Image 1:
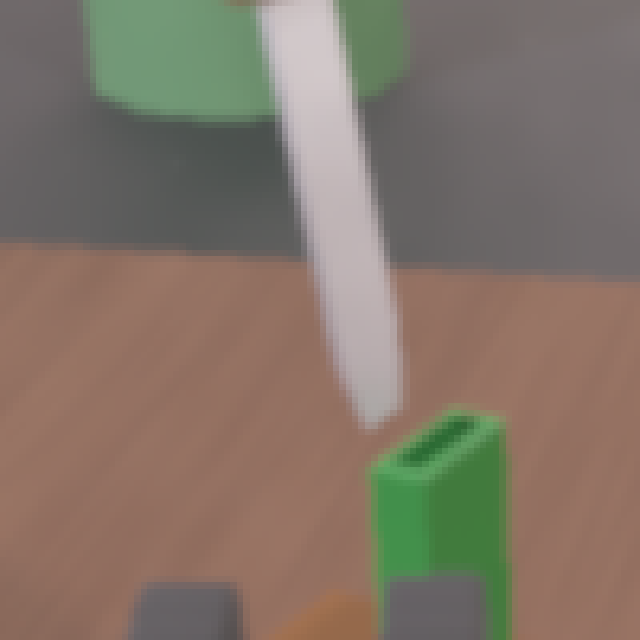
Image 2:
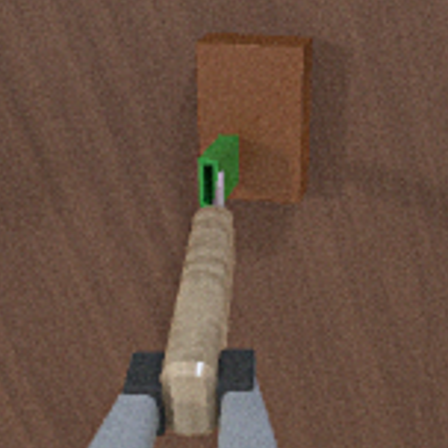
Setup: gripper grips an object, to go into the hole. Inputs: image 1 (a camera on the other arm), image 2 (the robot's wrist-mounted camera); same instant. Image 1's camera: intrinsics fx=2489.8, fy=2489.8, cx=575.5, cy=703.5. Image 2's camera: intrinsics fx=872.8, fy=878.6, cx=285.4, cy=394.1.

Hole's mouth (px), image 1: [438, 441]
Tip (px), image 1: [381, 418]
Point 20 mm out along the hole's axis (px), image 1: [430, 258]
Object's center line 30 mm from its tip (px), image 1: [322, 131]
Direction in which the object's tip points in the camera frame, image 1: [0.16, 0.90, 0.41]
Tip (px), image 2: [222, 181]
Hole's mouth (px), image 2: [208, 184]
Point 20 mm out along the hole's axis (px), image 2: [192, 204]
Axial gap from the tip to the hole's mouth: 2.3 mm
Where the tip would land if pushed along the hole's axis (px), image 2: [224, 179]
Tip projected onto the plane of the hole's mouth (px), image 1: [382, 439]
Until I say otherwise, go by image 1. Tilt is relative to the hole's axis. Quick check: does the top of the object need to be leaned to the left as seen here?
No.
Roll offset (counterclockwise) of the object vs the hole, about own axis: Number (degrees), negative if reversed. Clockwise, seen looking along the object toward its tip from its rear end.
2.7
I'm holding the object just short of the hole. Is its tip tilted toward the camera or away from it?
Toward the camera.
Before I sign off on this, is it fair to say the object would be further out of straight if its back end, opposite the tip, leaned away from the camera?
Yes
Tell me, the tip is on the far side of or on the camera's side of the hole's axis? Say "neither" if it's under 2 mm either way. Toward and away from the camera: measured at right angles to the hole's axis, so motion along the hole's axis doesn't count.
neither
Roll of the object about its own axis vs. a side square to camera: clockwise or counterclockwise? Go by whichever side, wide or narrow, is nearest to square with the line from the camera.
Clockwise
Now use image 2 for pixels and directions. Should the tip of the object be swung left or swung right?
It should be swung right.
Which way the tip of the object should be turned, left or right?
It should be turned to the right.
